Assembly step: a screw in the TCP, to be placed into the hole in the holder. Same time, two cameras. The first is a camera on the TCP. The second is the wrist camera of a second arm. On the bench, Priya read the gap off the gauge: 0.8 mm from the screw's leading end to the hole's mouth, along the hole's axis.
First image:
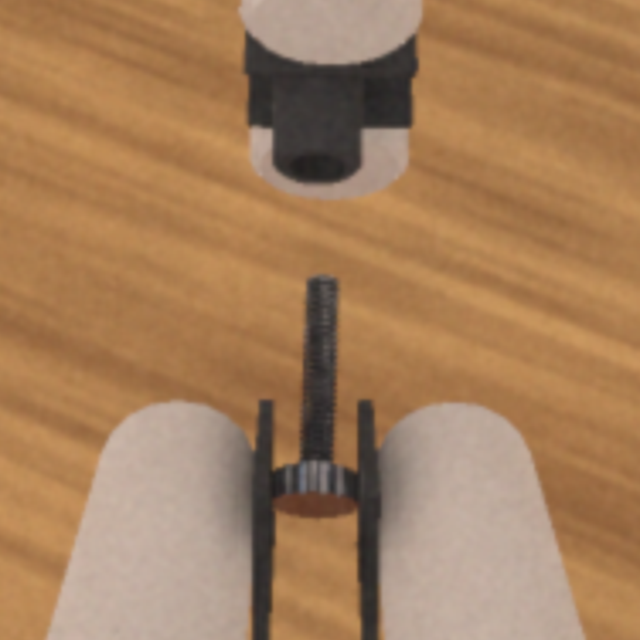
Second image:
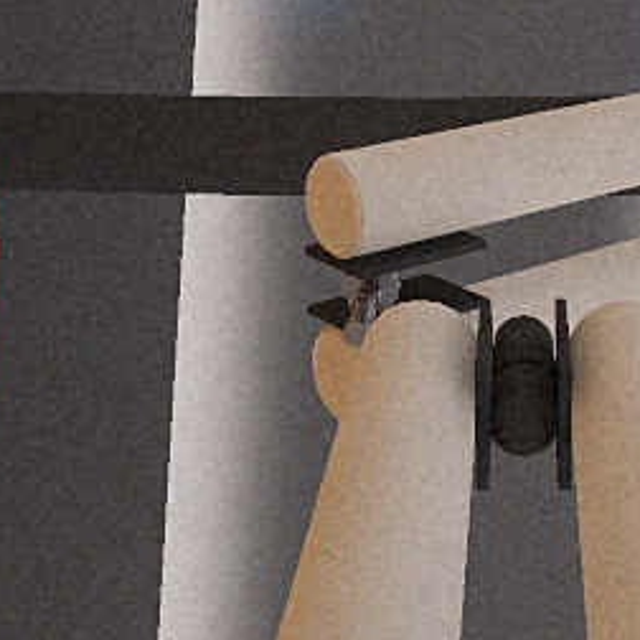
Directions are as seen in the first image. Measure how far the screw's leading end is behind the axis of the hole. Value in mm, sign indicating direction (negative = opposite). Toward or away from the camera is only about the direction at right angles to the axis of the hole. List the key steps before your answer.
The first image: tip at [323, 280], hole at [317, 167]
The second image: tip at [355, 335], hole at [523, 342]
Let g be the gap along the axis, d the offset away from the first image's camera, and s the offset to the right in the first image
s ≈ 0.6 mm
In the first image it looks 9.7 mm out along the axis: 0.89 g + 0.46 d = 9.7
In the second image it looks -19.6 mm across the axis (right is positive): -1.0 d = -19.6
Solving: g = 0.8 mm, d = 19.6 mm
Final answer: 19.6
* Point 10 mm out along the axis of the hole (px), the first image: [315, 286]
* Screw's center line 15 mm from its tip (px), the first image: [317, 448]
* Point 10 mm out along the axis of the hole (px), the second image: [523, 312]
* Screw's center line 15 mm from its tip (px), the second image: [369, 294]
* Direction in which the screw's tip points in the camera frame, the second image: [-0.01, 0.22, -0.98]
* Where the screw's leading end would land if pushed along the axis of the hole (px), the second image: [354, 337]
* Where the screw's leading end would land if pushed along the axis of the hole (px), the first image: [323, 272]
